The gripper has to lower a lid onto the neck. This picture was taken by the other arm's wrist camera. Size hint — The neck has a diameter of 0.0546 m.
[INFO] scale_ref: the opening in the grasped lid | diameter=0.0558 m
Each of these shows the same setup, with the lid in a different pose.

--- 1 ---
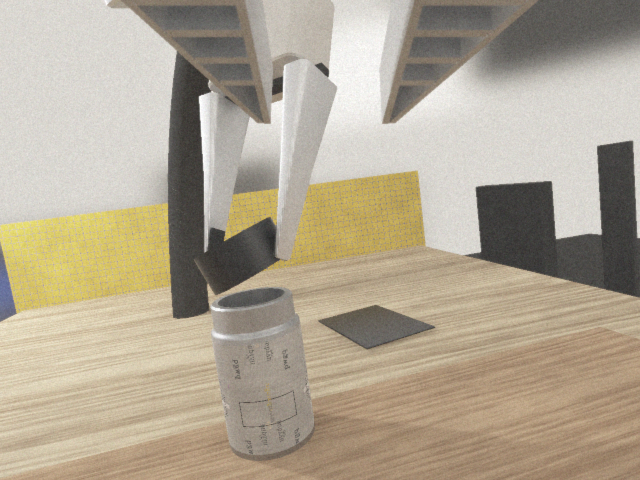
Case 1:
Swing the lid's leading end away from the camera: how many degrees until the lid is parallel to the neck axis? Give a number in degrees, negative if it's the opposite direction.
6

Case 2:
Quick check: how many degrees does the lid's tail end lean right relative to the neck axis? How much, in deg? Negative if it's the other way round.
-21

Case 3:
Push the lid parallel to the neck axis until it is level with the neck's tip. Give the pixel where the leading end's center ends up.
[256, 294]

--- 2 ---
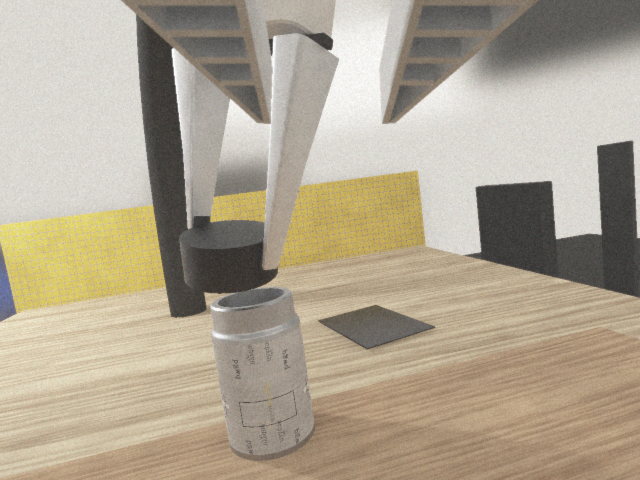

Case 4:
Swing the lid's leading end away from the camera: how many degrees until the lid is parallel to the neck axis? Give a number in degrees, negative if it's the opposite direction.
-13

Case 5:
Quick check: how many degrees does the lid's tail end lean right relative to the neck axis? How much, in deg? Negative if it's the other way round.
4

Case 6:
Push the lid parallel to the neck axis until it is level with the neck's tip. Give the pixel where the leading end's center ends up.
[237, 303]

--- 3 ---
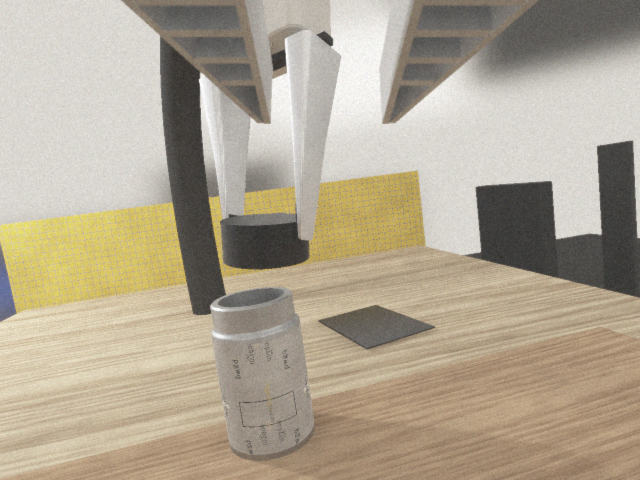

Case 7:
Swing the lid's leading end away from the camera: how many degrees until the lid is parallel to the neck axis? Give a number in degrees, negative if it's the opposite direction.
-5

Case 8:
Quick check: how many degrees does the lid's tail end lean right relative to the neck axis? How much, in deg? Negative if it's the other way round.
5

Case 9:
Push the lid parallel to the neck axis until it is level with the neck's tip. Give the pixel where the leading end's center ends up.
[272, 292]

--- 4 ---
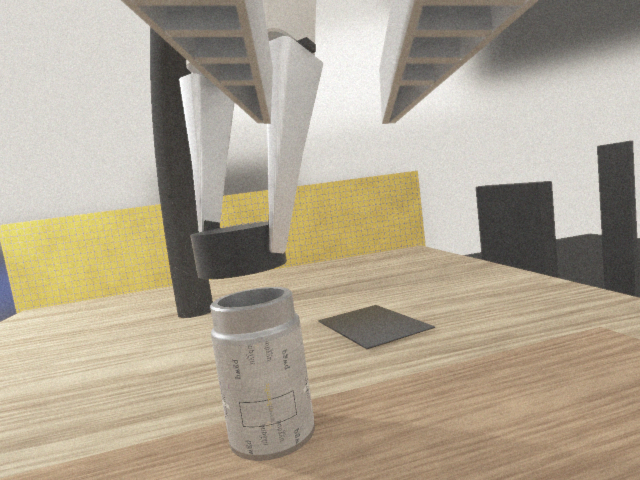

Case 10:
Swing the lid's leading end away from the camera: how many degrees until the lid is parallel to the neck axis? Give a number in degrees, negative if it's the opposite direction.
0

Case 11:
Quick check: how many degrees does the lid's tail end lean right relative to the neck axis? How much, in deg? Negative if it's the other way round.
-1

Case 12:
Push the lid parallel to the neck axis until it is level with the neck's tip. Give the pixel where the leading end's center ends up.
[247, 298]

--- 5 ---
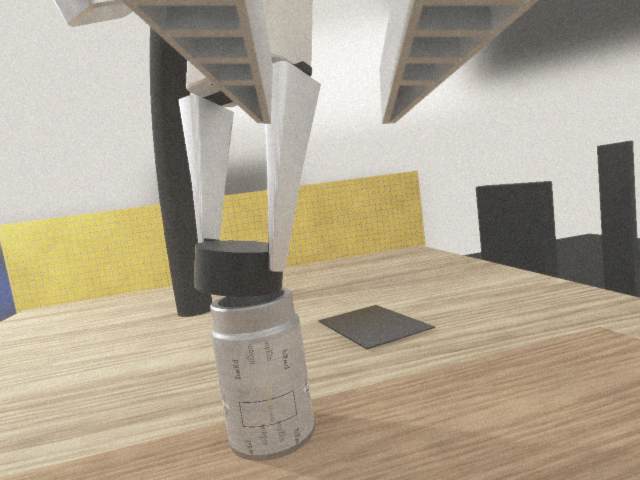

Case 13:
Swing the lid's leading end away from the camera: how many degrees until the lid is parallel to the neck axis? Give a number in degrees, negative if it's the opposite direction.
-2

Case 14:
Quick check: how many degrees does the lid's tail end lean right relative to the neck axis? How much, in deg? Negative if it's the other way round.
10

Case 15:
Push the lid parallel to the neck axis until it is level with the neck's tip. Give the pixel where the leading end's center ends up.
[241, 297]

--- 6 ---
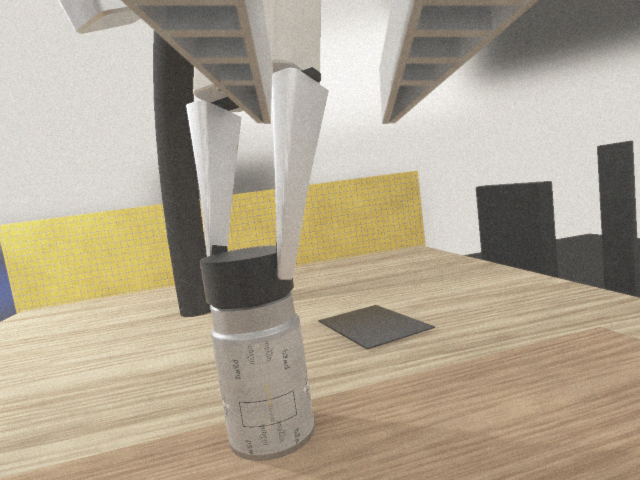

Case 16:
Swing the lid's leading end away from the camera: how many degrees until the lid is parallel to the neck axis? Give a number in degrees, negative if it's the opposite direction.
0

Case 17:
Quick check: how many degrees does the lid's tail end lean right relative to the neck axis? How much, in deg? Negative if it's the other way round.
0

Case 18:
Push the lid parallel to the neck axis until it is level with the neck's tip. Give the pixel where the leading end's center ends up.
[251, 297]

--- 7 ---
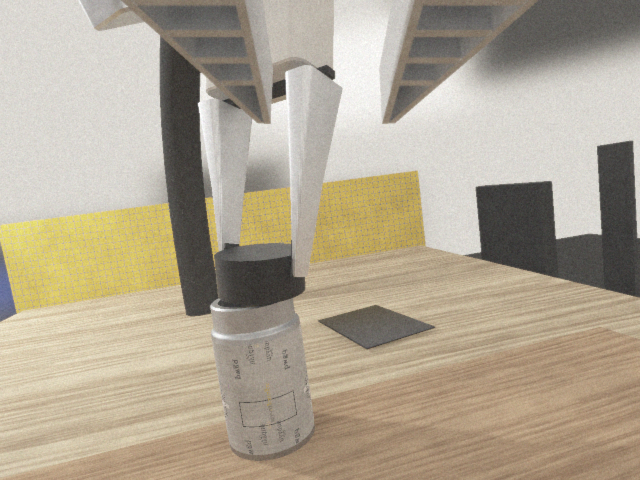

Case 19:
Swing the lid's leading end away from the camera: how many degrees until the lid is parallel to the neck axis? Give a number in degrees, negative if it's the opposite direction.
-4

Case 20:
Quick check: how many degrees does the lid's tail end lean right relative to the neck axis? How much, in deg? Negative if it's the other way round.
4

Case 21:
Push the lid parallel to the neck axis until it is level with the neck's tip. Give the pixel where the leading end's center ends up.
[263, 295]

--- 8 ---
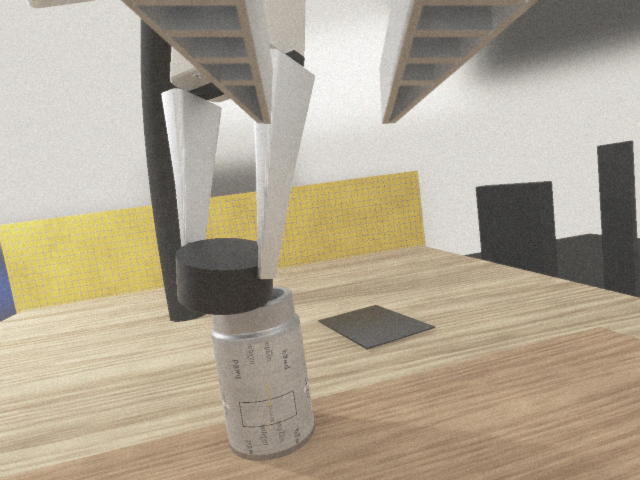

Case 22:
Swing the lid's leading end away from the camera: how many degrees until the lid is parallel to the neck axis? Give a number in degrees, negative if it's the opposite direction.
-13

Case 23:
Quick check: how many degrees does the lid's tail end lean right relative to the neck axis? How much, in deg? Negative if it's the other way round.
8

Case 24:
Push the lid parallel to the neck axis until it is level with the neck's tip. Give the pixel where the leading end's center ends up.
[228, 306]
